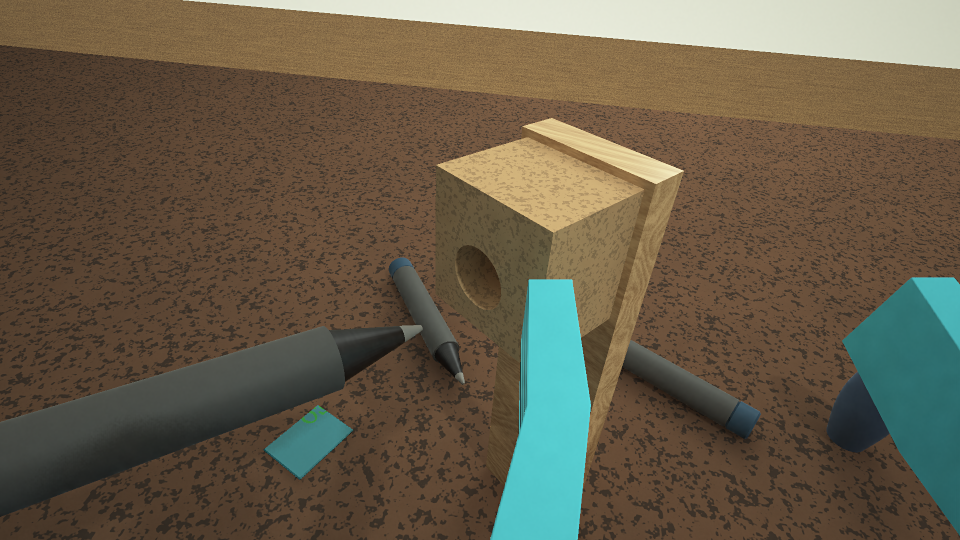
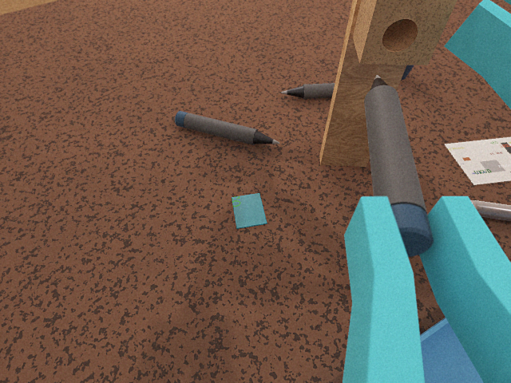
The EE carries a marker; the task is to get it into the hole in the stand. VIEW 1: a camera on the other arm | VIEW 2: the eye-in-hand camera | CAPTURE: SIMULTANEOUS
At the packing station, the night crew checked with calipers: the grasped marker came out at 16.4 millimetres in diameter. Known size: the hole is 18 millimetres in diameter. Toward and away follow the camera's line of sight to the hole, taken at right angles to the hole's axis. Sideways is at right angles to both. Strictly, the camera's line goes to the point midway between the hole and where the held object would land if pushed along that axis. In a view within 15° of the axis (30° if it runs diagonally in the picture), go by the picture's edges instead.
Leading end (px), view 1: (421, 327)
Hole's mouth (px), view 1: (477, 278)
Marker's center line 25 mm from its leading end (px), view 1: (333, 357)
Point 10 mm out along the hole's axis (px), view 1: (446, 292)
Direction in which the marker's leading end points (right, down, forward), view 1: [0.81, -0.23, 0.53]
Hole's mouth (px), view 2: (399, 36)
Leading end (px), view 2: (377, 76)
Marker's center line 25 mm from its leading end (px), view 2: (380, 99)
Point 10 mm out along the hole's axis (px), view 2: (403, 45)
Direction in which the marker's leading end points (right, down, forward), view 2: [0.18, -0.73, 0.66]
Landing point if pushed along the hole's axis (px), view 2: (373, 65)
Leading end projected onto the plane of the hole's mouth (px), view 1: (453, 311)
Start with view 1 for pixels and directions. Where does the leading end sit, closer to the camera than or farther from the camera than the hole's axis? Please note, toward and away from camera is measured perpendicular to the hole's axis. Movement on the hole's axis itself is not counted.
Farther
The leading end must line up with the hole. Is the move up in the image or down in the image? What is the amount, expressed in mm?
5.1 mm up
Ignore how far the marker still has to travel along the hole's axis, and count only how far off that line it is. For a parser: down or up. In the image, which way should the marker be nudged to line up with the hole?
up
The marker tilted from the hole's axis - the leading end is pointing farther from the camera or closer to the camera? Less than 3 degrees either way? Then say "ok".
ok
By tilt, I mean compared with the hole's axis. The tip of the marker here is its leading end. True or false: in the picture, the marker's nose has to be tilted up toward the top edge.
True
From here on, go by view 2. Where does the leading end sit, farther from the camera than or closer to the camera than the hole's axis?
Farther
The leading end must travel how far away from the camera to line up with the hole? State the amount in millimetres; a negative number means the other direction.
-9.4
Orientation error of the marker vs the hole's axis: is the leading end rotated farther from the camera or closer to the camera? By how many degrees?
8 degrees farther
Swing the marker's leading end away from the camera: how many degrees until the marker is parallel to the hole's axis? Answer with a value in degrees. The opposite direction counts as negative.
-8
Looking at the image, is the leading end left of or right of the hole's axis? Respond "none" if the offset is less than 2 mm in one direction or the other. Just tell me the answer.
Left
